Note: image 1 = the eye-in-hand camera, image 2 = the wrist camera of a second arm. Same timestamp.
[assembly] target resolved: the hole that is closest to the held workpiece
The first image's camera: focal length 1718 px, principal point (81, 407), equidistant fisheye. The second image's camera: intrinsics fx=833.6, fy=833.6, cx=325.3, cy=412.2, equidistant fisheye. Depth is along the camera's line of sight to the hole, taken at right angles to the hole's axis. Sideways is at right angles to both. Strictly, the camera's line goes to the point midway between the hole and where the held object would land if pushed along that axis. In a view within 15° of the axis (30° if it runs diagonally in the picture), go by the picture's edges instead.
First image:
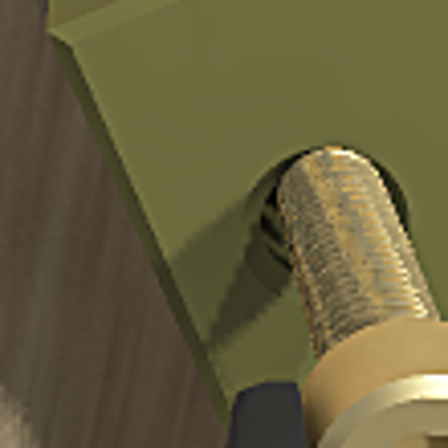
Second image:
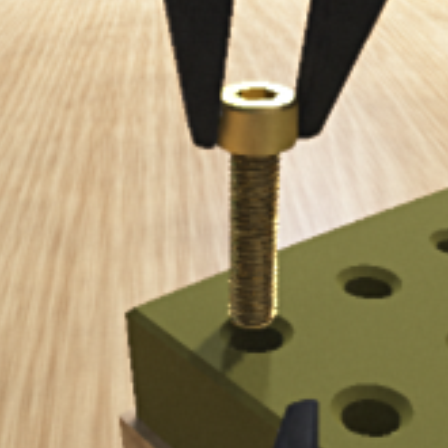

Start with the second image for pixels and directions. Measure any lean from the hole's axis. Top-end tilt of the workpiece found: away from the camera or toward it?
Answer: The top end is tilted 2° toward the camera.

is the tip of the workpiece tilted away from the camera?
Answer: yes

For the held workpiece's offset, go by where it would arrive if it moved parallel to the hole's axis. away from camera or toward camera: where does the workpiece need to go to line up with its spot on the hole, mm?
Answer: toward camera, 2.8 mm

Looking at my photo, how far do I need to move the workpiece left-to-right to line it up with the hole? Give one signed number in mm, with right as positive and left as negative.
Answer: +0.8 mm
